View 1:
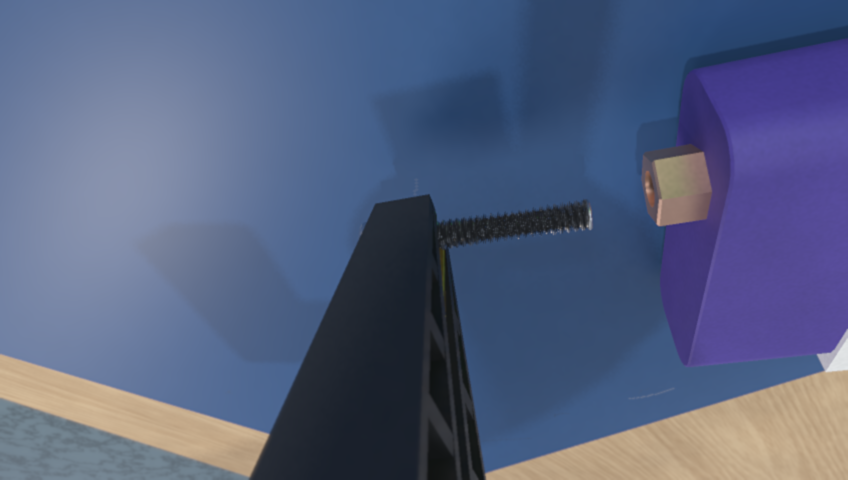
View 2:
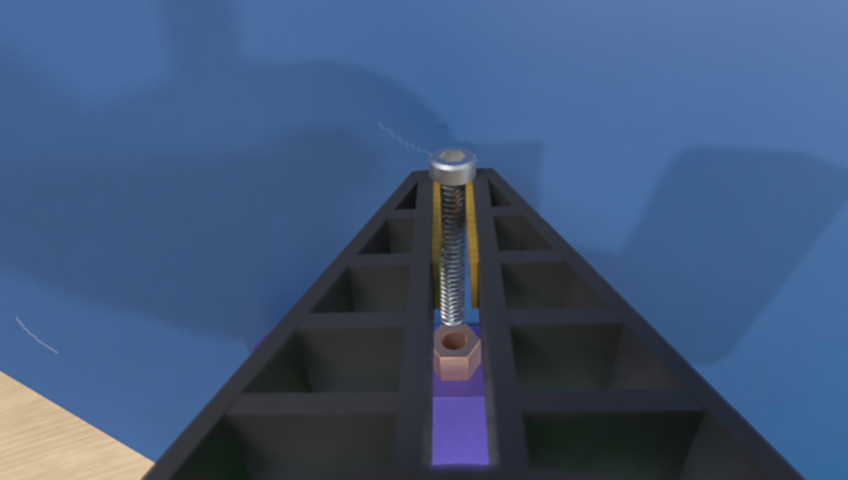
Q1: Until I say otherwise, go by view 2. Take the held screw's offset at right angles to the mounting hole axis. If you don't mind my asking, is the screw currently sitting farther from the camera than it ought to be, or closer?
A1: closer

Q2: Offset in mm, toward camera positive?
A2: 3.6 mm

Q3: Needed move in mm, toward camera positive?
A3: -3.6 mm
